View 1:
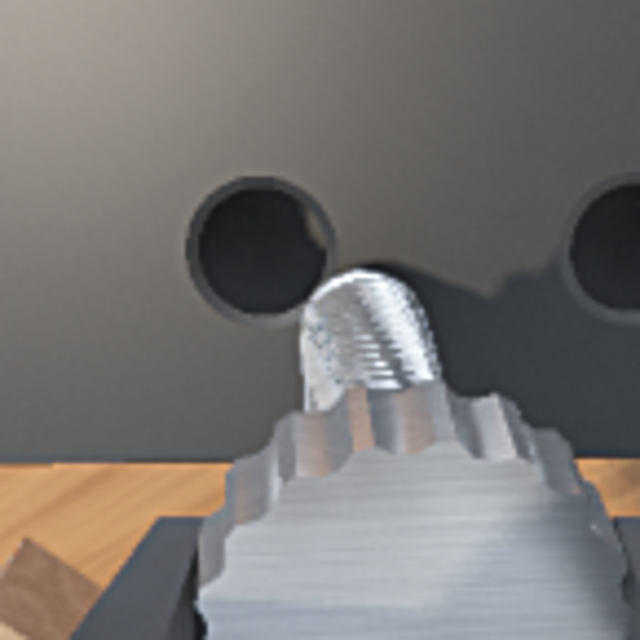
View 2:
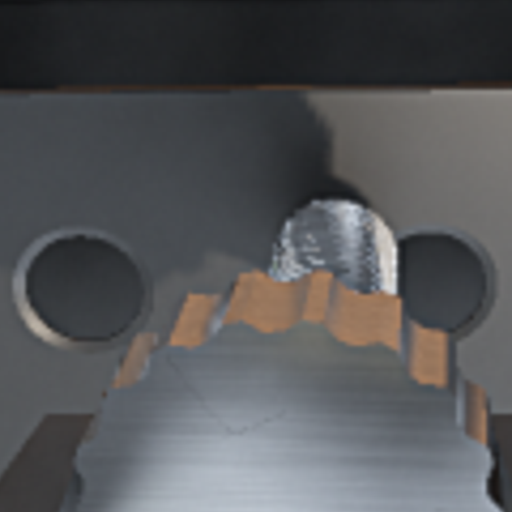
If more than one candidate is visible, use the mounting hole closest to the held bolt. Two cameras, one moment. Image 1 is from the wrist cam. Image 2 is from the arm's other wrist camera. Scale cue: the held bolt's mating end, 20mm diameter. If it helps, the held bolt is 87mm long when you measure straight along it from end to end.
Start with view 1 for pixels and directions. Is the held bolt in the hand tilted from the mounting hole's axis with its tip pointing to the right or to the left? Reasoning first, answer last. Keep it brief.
Tip at [363, 330]
50 mm back along its center line: [389, 481]
If it were straight, that would be at [352, 441]
The difference has a component of 36.9 px to the right
At about 7.88 px/mm, that's 36.9 / 7.88 = 4.7 mm
Its rear end leans asin(4.7 / 50) = 5° that way, so its tip points to the left
Answer: Left
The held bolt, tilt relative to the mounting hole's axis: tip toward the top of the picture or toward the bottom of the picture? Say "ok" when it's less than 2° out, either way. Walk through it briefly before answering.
Tip at [363, 330]
50 mm back along its center line: [389, 481]
If it were straight, that would be at [352, 441]
The difference has a component of 42.0 px toward the bottom of the picture
At about 7.41 px/mm, that's 42.0 / 7.41 = 5.7 mm
Its rear end leans asin(5.7 / 50) = 7° that way, so its tip points toward the top of the picture
Answer: Up
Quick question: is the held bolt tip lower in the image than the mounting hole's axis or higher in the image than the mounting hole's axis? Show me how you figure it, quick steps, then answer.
Tip at [363, 330], mounting hole at [262, 254]
Gap along the axis ≈ 7.8 mm
Pushed straight in, it lands at [364, 316]
Its miss has a component of 62.7 px toward the bottom of the picture
Scale that way ≈ 6.26 px/mm
Offset = 62.7 / 6.26 = 10.0 mm
Answer: Lower
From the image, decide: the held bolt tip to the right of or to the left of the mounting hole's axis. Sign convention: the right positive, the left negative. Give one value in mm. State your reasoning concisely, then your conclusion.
Tip at [363, 330], mounting hole at [262, 254]
Gap along the axis ≈ 7.8 mm
Pushed straight in, it lands at [364, 316]
Its miss has a component of 100.5 px to the right
Scale that way ≈ 6.31 px/mm
Offset = 100.5 / 6.31 = 15.9 mm
Answer: 15.9
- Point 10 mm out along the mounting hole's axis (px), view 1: [256, 269]
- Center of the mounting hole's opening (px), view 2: [427, 288]
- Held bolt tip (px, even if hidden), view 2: [336, 255]
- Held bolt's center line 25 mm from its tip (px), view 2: [324, 313]
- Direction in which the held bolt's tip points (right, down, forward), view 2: [0.09, -0.49, 0.87]
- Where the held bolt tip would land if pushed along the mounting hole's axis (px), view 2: [334, 234]
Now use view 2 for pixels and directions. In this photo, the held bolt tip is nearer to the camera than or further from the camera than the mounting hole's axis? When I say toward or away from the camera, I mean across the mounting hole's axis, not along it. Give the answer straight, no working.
Nearer
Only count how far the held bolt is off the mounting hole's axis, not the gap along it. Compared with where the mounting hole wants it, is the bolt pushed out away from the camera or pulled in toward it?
Pulled in
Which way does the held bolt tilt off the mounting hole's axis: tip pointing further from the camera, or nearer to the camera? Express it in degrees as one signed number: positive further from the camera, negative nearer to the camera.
7
